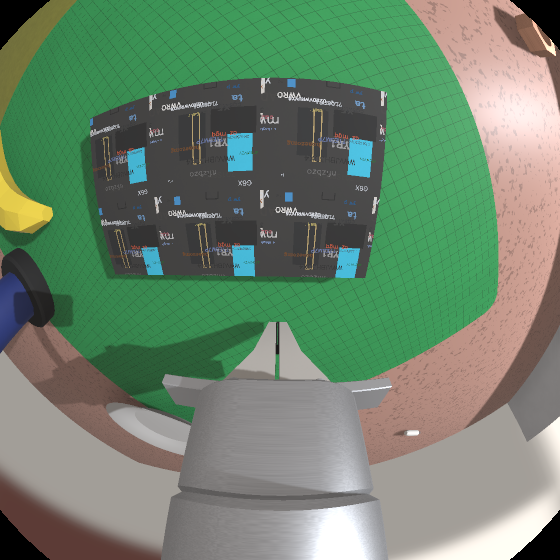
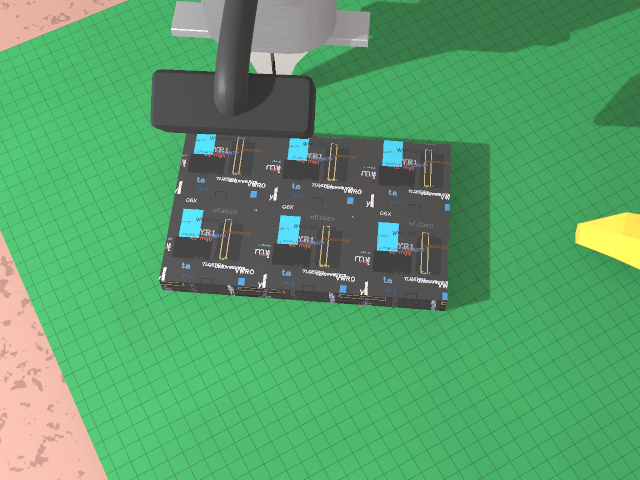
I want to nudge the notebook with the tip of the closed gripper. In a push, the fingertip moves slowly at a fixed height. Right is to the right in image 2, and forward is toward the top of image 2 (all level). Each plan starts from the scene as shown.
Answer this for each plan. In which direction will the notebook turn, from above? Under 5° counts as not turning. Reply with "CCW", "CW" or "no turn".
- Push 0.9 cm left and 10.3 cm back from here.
CCW
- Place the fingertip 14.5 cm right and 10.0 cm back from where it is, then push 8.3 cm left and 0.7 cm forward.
no turn
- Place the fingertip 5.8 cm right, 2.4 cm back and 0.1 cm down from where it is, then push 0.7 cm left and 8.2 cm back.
CW
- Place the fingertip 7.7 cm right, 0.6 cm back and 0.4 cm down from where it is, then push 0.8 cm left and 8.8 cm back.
CW
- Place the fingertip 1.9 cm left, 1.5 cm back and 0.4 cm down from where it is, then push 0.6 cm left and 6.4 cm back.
CCW
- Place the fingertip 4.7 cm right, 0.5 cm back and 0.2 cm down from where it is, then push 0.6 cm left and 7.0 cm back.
CW
